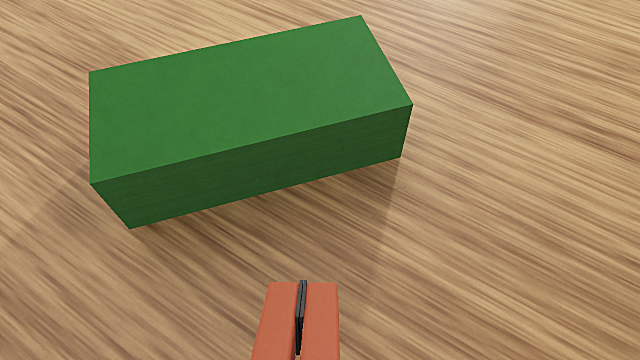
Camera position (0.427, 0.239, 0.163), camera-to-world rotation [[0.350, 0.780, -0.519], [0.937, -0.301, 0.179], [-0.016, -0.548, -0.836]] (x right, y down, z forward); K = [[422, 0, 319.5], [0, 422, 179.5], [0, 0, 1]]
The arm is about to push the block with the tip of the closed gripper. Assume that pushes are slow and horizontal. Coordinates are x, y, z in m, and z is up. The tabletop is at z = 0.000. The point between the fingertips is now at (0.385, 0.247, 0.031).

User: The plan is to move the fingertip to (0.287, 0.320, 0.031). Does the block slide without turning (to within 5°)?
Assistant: No

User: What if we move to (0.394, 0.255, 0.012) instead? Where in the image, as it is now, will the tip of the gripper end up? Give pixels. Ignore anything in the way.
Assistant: (336, 330)

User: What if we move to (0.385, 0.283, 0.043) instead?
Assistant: (412, 244)

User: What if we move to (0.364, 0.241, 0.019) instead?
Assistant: (271, 259)

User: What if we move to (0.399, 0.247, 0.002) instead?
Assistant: (320, 358)
